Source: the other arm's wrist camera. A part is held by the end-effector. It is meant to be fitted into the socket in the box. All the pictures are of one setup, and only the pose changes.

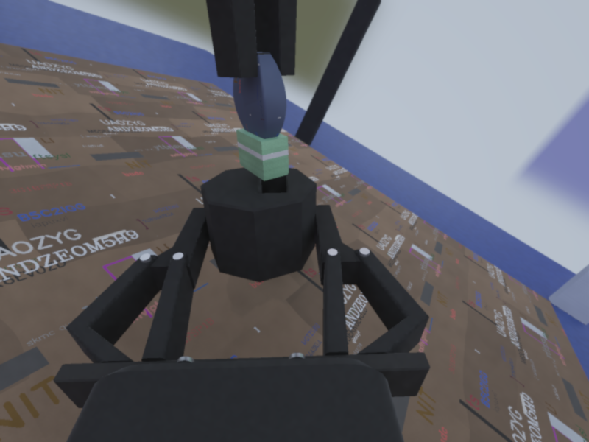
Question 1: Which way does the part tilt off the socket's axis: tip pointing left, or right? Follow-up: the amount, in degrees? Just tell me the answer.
0 degrees

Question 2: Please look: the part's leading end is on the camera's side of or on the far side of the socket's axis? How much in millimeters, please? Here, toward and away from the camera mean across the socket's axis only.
1.9 mm to the camera's side

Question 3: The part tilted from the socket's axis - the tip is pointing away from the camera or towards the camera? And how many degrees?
2 degrees away

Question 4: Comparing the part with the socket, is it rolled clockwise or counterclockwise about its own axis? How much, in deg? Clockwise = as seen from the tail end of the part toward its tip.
32 degrees counterclockwise
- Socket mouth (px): (272, 182)

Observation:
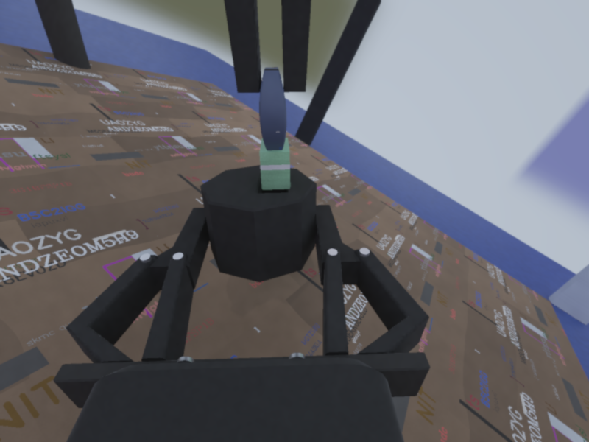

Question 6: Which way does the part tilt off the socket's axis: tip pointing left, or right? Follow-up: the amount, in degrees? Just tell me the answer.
0 degrees

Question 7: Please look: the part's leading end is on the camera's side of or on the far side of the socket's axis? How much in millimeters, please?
0.7 mm to the camera's side

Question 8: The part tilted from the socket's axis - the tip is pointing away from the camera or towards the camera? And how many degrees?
0 degrees

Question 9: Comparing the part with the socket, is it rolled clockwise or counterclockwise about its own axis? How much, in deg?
1 degree counterclockwise
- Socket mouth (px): (272, 182)

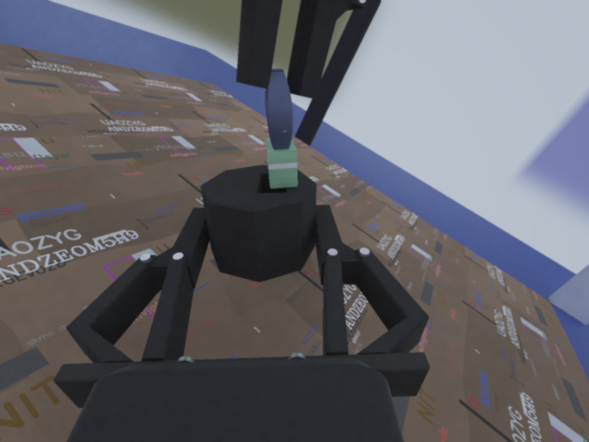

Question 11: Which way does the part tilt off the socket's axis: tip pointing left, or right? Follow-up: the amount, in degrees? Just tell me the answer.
2 degrees right

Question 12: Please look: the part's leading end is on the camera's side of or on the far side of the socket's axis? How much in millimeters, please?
2.8 mm to the far side

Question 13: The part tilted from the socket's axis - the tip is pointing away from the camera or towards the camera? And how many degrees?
0 degrees

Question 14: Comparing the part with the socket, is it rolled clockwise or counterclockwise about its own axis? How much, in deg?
4 degrees counterclockwise
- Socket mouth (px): (272, 182)

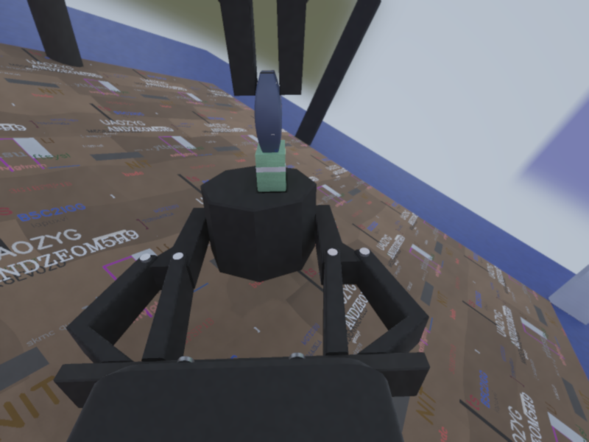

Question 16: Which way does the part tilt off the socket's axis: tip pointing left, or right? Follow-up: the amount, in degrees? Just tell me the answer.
0 degrees

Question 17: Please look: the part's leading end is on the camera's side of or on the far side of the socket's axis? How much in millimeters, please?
0.0 mm

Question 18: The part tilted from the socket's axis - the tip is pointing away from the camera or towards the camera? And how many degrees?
0 degrees

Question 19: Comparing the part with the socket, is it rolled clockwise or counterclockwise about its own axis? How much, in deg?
0 degrees
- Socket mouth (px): (272, 182)

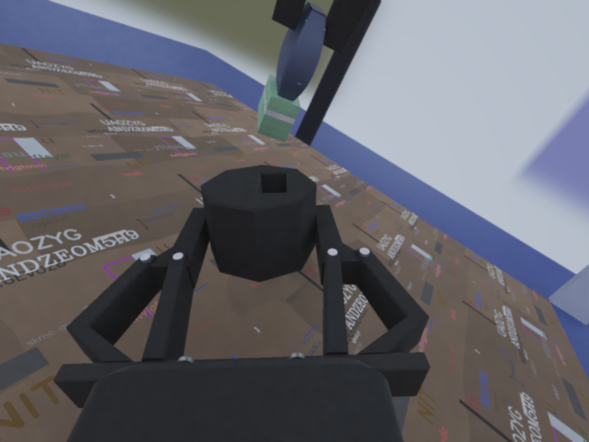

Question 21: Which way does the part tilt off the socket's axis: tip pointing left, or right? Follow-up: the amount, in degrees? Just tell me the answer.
23 degrees left

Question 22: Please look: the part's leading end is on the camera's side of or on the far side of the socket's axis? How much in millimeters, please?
5.5 mm to the far side

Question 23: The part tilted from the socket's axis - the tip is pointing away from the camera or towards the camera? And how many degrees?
15 degrees away

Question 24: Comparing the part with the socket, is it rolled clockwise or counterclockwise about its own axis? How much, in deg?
6 degrees counterclockwise
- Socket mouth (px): (272, 182)

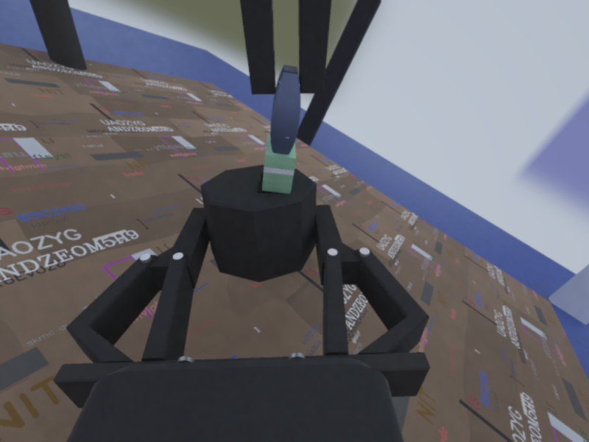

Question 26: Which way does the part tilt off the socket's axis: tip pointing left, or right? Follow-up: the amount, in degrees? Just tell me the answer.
8 degrees left

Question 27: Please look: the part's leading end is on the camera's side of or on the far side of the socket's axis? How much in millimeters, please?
3.6 mm to the camera's side

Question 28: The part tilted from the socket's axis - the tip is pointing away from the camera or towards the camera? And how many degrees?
6 degrees away

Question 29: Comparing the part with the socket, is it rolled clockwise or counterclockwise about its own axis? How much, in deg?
0 degrees
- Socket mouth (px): (272, 182)

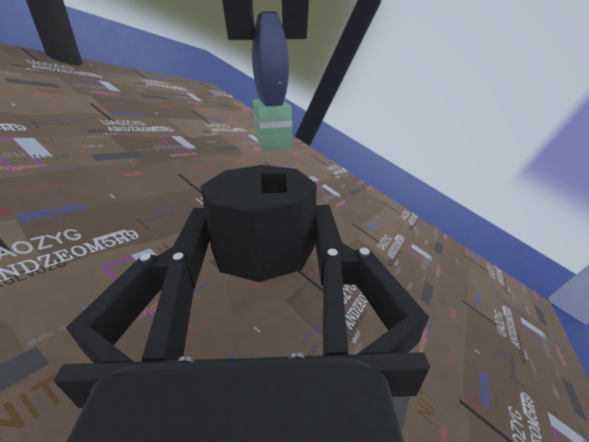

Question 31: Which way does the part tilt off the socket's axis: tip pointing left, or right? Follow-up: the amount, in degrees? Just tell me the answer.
0 degrees

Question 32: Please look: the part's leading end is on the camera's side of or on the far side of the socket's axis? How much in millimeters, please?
2.5 mm to the camera's side

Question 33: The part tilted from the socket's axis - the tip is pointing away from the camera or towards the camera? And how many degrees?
0 degrees

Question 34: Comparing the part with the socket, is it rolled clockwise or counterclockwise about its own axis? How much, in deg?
11 degrees counterclockwise
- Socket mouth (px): (272, 182)

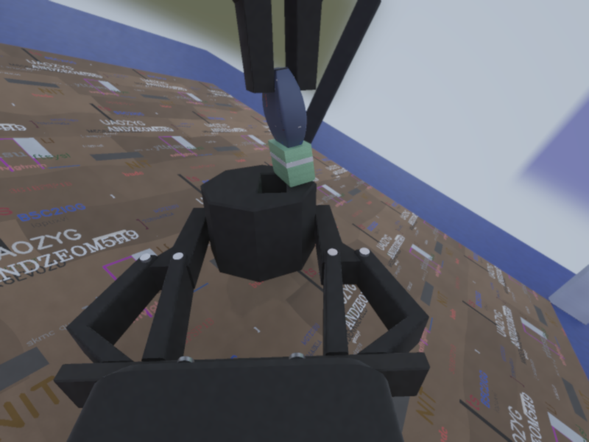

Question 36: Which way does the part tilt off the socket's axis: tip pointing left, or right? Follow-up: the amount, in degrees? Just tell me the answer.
8 degrees right

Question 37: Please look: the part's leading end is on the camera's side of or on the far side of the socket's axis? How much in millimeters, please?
3.4 mm to the far side

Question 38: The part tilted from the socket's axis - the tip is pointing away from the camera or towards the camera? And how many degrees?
0 degrees

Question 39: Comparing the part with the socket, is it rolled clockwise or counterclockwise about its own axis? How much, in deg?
20 degrees counterclockwise
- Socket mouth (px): (272, 182)
